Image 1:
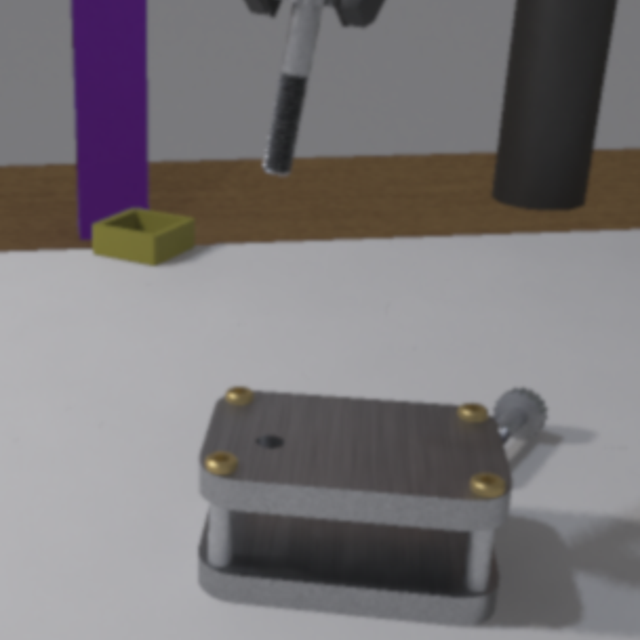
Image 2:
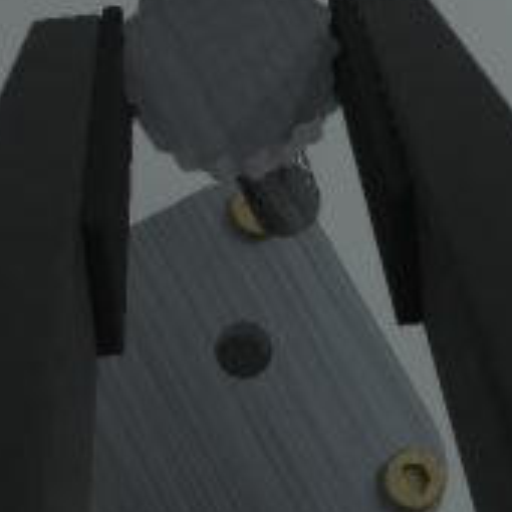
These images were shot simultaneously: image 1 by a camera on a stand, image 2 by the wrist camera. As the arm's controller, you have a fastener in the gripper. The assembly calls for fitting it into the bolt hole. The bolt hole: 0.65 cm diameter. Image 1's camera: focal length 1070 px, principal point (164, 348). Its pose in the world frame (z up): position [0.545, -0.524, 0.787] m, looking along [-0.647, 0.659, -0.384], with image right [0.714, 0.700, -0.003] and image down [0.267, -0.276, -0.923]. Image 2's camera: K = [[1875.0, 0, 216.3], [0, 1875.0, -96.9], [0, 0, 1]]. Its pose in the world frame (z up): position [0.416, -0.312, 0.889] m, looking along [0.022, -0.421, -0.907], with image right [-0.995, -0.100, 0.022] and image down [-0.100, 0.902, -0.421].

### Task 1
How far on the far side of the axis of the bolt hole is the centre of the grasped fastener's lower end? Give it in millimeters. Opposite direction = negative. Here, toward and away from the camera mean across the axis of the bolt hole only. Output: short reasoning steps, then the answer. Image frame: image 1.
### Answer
Tip at (276, 170), bolt hole at (270, 441)
Gap along the axis ≈ 61.3 mm
Pushed straight in, it lands at (266, 439)
Its miss has a component of 2.2 px farther from the camera
Scale that way ≈ 2.06 px/mm
Offset = 2.2 / 2.06 = 1.1 mm
=> 1.1
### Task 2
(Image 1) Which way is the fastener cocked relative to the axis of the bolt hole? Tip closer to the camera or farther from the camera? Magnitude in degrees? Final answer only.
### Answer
farther, 4°
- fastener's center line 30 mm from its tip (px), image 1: (305, 19)
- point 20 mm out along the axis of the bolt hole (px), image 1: (273, 359)
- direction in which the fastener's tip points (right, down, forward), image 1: [-0.13, 0.88, 0.45]
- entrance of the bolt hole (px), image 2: (243, 349)
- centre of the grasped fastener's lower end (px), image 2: (286, 203)
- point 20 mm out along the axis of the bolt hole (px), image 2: (250, 310)
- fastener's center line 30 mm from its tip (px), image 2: (242, 94)
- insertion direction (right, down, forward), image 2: [-0.02, 0.42, 0.91]
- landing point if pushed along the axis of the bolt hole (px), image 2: (255, 353)
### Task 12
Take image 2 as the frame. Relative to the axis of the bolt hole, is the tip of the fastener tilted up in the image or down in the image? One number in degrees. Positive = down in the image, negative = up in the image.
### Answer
-1
